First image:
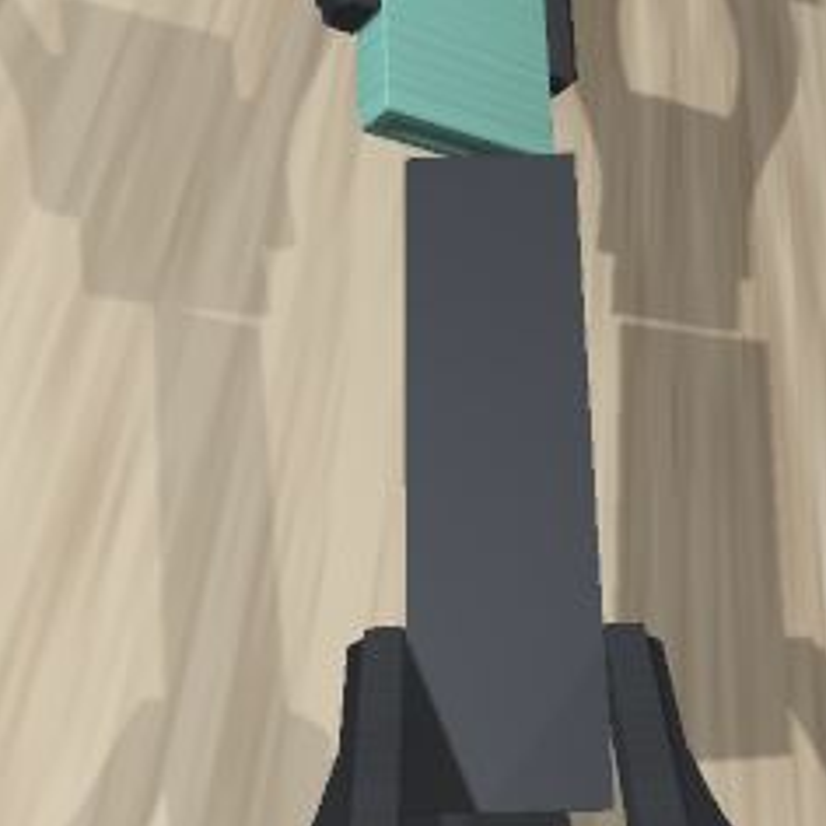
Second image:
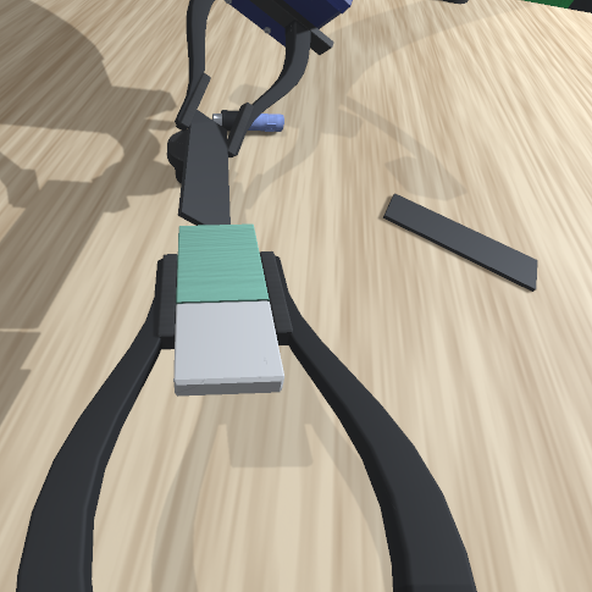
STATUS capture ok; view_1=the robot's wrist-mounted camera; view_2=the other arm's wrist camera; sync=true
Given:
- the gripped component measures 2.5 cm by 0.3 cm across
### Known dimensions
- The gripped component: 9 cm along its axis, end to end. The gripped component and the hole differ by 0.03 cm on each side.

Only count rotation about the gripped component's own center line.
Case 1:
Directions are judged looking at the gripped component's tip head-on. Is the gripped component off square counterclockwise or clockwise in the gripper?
clockwise
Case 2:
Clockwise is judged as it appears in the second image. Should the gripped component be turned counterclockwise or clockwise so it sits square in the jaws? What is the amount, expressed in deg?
counterclockwise, 2°
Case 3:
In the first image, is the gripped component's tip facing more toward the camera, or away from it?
away
